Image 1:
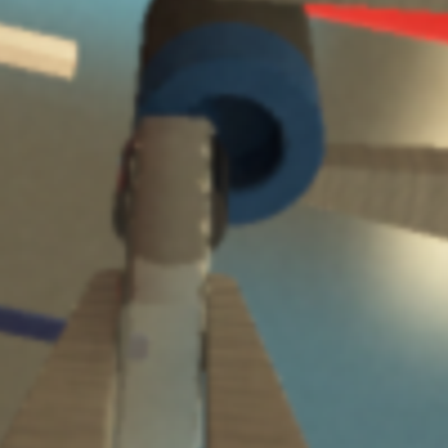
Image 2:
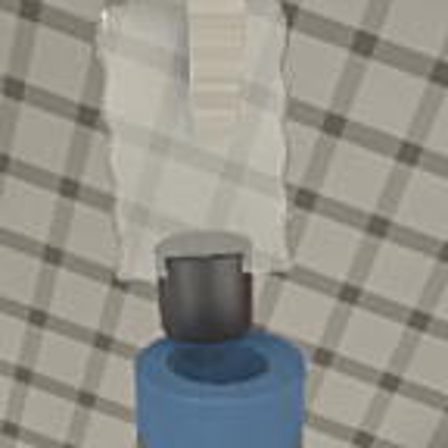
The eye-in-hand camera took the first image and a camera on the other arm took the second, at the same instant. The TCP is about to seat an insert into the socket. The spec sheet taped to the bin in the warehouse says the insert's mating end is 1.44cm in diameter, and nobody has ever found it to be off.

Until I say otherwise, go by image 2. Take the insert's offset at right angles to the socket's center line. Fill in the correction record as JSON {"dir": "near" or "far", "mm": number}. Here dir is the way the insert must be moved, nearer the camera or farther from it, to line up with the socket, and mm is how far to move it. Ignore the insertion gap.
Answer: {"dir": "near", "mm": 7}
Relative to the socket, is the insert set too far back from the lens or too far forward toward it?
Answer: Too far back from the lens, 7 mm.
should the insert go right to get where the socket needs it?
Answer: yes
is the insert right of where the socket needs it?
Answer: no
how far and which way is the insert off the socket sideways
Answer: 2 mm left
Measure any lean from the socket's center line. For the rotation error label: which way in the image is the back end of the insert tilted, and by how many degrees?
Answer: Left, 2°
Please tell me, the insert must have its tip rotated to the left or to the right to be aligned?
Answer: To the left.
